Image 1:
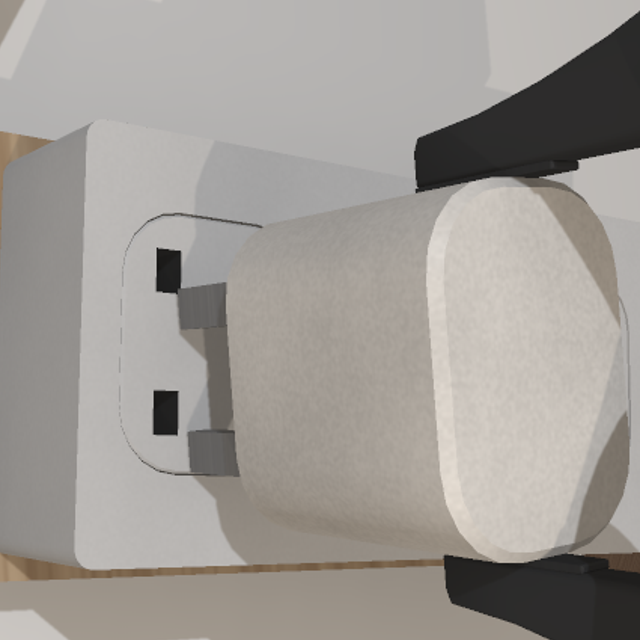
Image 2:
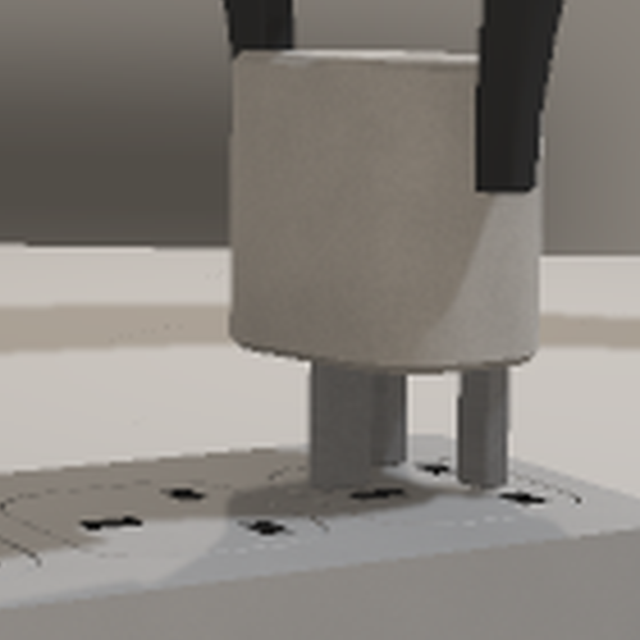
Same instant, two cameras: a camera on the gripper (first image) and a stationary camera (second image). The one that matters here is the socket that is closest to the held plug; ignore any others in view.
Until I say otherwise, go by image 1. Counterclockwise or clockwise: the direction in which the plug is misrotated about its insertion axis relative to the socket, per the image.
counterclockwise
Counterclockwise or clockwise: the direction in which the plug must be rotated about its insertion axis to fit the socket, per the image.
clockwise
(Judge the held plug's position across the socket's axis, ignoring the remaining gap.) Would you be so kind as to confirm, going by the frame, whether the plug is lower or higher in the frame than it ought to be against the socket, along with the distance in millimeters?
Lower, 5.1 mm
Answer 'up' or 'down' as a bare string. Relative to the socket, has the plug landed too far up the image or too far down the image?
down
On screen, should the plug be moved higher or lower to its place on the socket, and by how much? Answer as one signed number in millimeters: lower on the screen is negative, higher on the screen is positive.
+5.1 mm
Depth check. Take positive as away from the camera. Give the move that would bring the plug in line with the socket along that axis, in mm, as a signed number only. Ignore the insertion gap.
-3.7
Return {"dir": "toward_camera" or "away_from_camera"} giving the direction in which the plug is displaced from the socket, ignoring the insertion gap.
{"dir": "away_from_camera"}
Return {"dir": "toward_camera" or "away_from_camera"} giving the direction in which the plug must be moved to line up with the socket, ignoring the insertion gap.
{"dir": "toward_camera"}
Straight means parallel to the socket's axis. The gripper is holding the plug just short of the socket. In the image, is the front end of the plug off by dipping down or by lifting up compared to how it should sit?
up
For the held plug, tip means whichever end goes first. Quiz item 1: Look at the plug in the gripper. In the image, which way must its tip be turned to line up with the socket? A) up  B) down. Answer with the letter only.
B
